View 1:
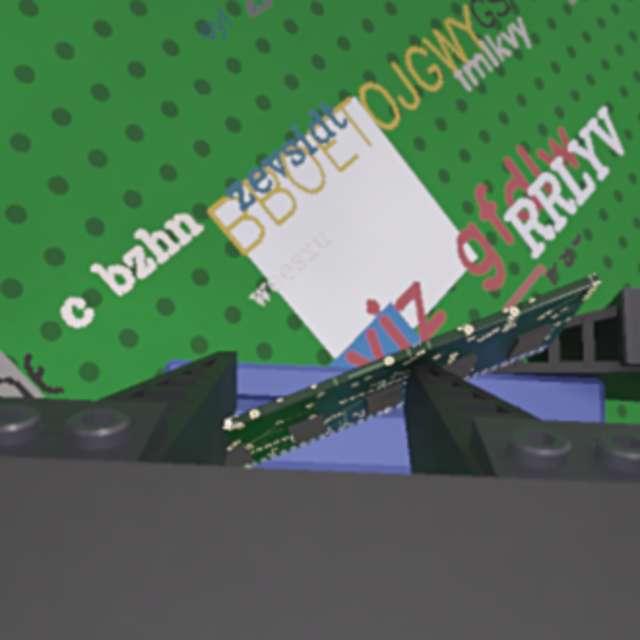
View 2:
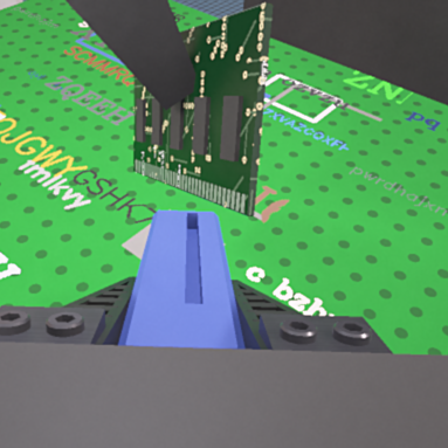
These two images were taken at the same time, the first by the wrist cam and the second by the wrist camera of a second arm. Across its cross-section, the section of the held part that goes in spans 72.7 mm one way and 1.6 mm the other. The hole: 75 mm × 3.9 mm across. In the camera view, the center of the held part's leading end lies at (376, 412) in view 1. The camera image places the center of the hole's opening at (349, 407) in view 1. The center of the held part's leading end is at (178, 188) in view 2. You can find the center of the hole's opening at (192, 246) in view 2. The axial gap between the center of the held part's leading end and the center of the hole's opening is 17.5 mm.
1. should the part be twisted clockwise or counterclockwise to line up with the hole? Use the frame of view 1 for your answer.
clockwise

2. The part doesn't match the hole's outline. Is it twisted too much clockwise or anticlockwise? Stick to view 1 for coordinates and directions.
anticlockwise

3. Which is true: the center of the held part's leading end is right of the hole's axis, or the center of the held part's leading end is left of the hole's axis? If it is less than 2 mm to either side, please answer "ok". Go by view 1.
right

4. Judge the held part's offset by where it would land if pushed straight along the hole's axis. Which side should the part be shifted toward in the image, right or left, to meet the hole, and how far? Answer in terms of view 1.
Left, 4 mm

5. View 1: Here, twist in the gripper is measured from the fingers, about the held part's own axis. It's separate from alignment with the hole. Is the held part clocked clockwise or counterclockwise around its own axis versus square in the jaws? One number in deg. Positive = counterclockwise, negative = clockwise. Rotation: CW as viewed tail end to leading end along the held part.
24

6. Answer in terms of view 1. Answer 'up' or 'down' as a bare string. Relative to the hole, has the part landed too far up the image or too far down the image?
down

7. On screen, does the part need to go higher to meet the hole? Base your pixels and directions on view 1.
Yes

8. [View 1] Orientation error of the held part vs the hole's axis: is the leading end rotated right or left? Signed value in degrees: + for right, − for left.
4

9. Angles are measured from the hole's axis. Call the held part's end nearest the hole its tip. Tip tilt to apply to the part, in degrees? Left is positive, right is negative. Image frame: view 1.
+4°
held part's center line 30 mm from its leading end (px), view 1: (379, 374)
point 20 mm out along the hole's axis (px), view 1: (354, 387)
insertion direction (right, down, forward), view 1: [-0.03, 0.24, 0.97]
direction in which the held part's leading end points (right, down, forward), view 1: [0.03, 0.26, 0.97]
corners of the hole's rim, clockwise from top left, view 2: (186, 212), (197, 213), (203, 304), (184, 303)
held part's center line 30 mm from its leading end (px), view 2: (183, 62)
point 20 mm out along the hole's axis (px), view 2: (195, 176)
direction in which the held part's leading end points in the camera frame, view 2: [-0.04, 0.94, 0.33]
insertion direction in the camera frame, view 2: [-0.03, 0.92, 0.39]
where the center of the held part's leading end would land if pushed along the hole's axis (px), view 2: (177, 251)
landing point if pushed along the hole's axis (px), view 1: (370, 427)
